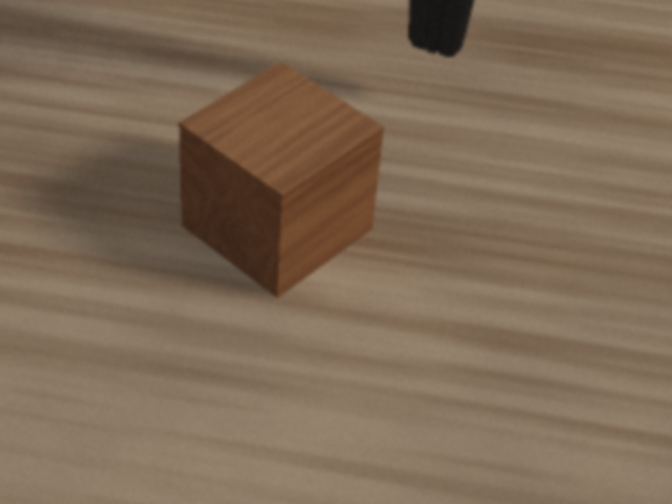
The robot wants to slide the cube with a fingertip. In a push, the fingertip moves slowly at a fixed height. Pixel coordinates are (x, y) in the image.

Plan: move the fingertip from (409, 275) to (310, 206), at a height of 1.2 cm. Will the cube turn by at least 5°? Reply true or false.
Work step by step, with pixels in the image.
In the image, it goes mostly left.
The center of mass is at (279, 178). Projected to the push's height, it's at (278, 184).
The push's line passes through the center of mass.
Pushing left, through the center of mass, slides it with almost no turn.
Answer: false
